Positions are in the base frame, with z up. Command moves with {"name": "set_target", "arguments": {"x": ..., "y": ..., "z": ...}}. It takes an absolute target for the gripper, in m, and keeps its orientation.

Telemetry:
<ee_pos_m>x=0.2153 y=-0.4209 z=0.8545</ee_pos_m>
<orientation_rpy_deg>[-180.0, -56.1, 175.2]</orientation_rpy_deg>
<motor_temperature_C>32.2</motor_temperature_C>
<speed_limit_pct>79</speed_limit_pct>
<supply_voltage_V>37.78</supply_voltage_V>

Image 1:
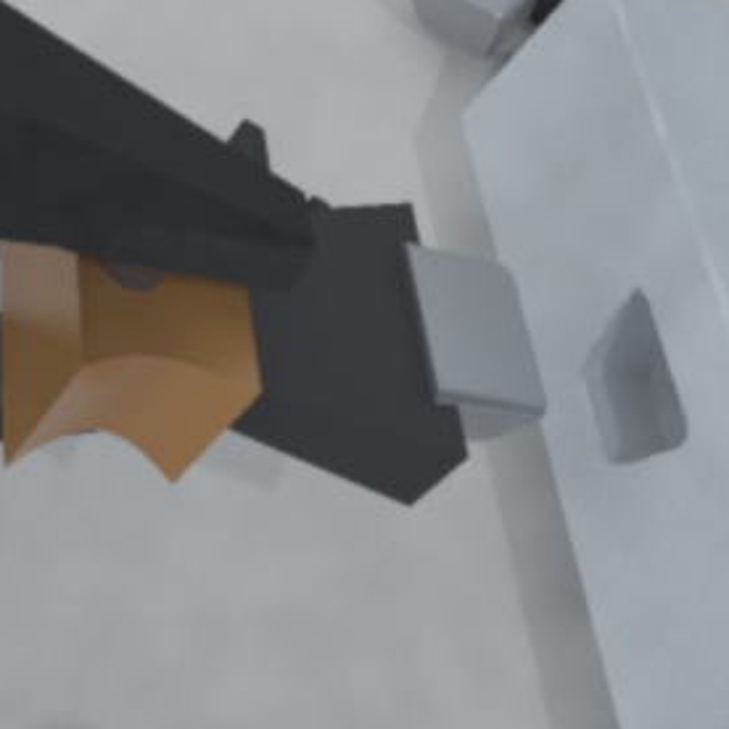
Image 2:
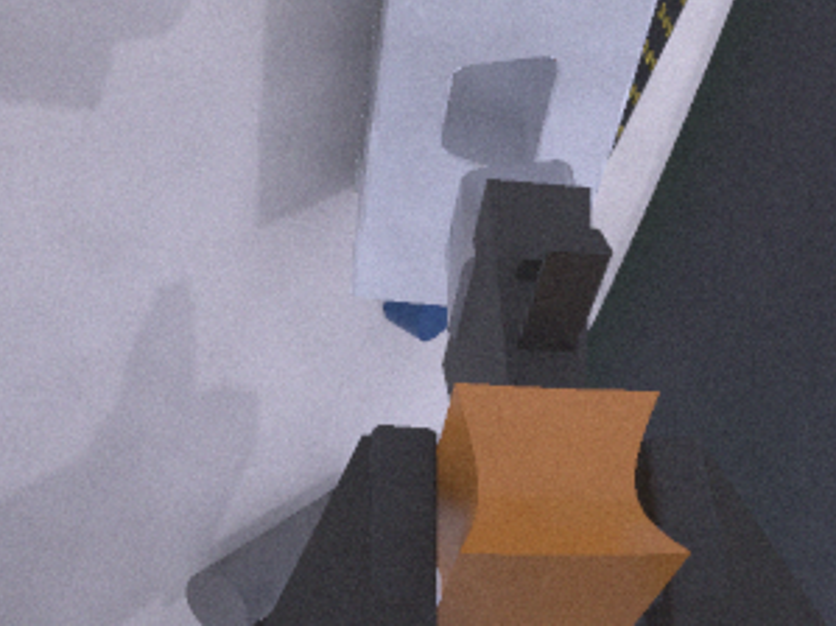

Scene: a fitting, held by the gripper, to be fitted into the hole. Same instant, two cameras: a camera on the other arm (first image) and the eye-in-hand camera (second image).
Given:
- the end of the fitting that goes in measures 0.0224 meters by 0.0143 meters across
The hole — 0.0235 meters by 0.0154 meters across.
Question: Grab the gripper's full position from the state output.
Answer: x=0.2153 y=-0.4209 z=0.8545
